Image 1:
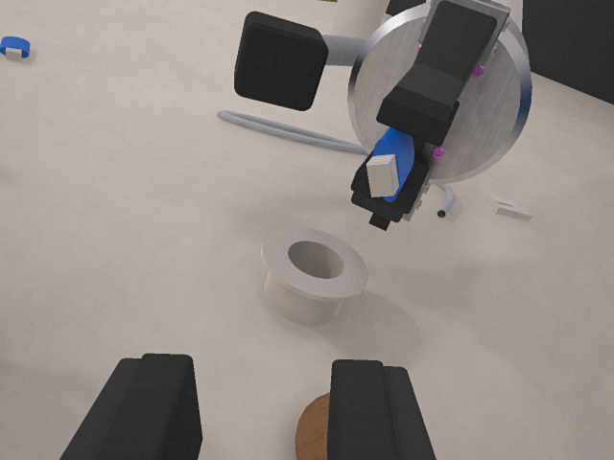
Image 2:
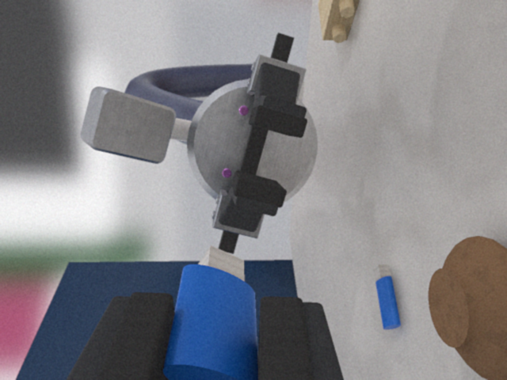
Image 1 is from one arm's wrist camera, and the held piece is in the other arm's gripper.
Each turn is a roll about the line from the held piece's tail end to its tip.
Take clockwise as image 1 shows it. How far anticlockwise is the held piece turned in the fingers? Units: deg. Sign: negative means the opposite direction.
29
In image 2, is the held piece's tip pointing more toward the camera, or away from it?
away
